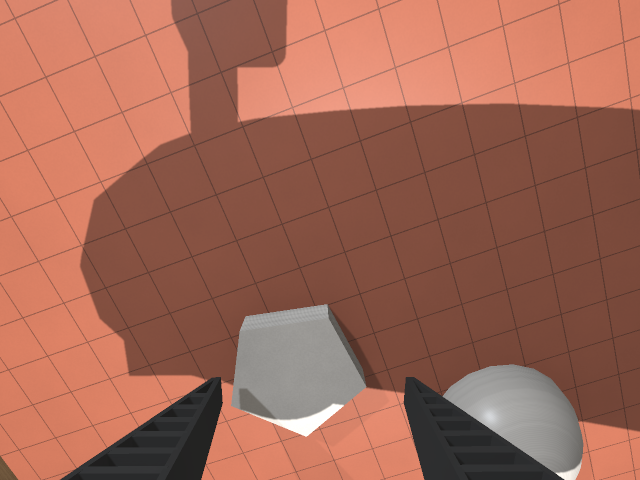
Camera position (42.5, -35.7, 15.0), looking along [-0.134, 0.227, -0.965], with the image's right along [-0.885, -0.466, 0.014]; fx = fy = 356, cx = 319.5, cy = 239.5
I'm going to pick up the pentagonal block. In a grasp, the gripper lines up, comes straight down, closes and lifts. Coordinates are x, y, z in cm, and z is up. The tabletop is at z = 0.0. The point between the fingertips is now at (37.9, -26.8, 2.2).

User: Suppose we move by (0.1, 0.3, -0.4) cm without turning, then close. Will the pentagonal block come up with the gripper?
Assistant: No
